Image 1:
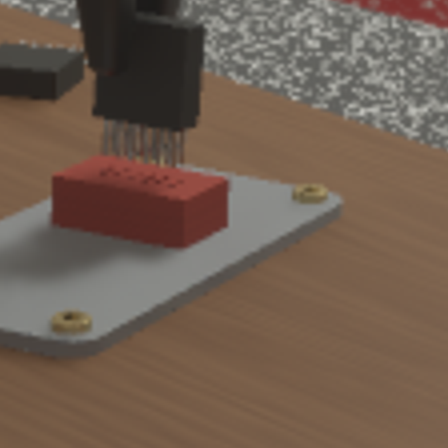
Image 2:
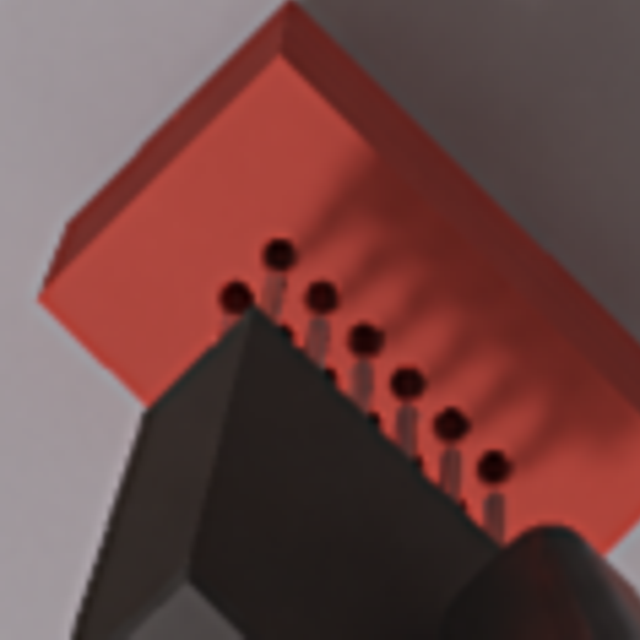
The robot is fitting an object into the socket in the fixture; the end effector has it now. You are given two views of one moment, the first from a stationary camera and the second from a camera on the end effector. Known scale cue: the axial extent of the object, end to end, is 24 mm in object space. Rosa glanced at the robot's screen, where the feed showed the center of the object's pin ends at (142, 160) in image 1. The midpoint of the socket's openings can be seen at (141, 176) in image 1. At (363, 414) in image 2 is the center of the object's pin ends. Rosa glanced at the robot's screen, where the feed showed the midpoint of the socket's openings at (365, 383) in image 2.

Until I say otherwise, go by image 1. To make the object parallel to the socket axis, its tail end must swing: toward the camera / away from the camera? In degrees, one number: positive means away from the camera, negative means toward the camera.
-4
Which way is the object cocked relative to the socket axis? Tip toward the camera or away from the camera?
toward
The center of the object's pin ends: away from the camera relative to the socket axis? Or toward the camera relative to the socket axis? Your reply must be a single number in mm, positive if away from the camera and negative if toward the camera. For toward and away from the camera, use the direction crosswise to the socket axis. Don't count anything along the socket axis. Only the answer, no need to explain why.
0.0
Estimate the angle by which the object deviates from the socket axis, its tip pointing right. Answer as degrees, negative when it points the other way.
-2
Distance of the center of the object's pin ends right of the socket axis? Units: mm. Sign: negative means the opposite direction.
0.0
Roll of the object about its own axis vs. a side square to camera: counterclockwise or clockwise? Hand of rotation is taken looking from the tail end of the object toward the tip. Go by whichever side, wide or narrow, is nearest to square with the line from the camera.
clockwise
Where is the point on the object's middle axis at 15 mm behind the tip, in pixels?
(149, 72)
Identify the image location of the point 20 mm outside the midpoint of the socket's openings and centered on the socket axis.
(146, 60)
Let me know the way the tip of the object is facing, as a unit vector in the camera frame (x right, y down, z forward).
[-0.11, 0.98, 0.14]
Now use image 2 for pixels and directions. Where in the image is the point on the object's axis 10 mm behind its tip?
(344, 555)
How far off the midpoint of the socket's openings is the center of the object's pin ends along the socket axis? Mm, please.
2.8 mm
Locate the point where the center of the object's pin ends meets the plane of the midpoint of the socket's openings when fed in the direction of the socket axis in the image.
(364, 384)
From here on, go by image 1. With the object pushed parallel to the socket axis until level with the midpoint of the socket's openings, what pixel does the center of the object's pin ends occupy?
(141, 176)
